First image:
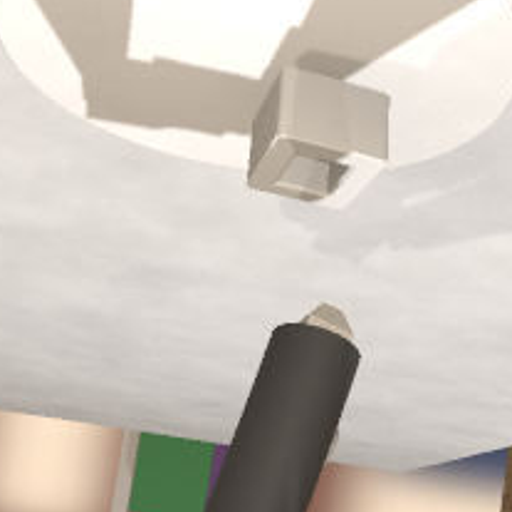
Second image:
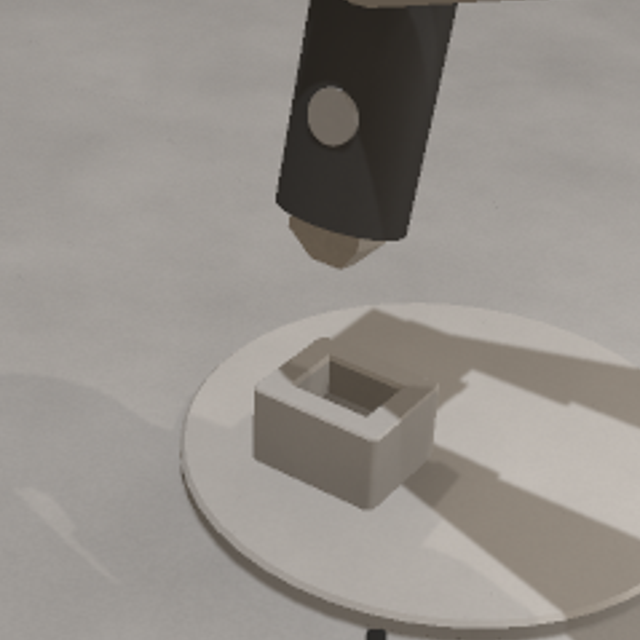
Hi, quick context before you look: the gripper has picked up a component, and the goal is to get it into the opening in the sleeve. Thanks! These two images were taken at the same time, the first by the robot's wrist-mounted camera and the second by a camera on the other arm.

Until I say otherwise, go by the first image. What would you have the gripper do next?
Tilt the component's back end 12° right and 5° to the far side, pivoting on its tip. Shift the component 5 mm left and 2 mm to the near side. Then guide it straight in.
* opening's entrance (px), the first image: (313, 176)
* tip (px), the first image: (327, 310)
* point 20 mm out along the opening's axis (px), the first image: (304, 278)
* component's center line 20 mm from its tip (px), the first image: (291, 414)
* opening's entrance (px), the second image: (347, 384)
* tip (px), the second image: (331, 261)
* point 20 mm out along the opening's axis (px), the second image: (355, 276)
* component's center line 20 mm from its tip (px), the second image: (357, 129)
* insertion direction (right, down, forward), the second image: [-0.08, 0.77, 0.63]
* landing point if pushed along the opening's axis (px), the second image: (324, 397)
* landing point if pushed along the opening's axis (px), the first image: (338, 184)
